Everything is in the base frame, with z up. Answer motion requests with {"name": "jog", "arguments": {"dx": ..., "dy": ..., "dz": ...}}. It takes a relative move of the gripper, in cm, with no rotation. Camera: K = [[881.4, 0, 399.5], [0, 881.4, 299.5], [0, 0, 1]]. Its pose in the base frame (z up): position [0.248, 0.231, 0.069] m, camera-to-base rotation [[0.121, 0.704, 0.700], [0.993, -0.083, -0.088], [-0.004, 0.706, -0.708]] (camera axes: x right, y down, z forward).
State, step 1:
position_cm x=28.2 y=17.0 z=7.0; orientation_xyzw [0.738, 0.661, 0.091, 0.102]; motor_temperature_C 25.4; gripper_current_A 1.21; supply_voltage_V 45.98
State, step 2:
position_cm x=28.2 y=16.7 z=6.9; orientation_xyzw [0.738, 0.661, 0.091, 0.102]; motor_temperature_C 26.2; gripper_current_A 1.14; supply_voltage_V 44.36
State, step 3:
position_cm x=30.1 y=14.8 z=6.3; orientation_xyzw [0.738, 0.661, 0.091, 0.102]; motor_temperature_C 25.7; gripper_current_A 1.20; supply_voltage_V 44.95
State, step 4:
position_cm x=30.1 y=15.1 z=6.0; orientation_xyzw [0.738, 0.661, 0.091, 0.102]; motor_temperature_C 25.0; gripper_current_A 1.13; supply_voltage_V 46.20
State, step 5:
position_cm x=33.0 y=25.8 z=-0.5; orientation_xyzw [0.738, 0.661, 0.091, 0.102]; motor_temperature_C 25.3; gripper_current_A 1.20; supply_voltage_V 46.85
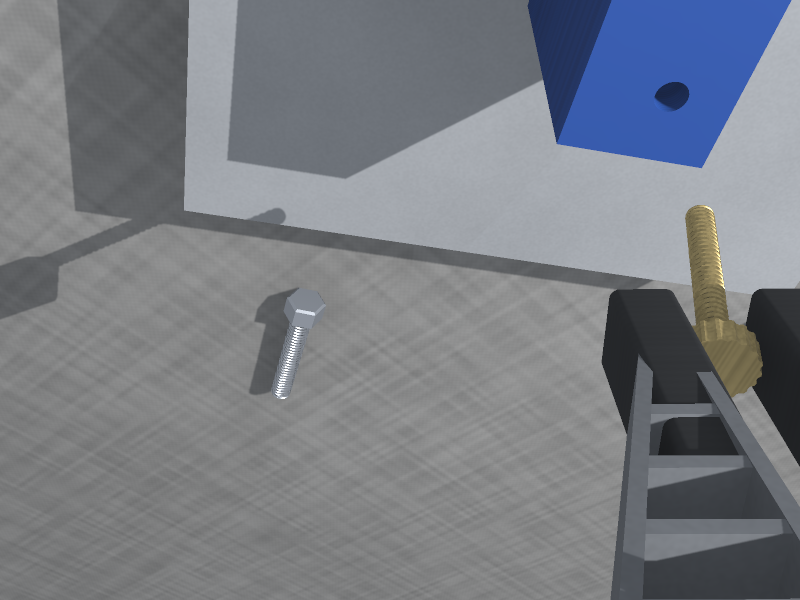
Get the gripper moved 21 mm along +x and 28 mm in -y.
{"name": "jog", "arguments": {"dx": 2.1, "dy": -2.8, "dz": 0.0}}

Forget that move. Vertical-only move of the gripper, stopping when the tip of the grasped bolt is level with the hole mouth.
{"name": "jog", "arguments": {"dx": 0.0, "dy": 0.0, "dz": -0.9}}
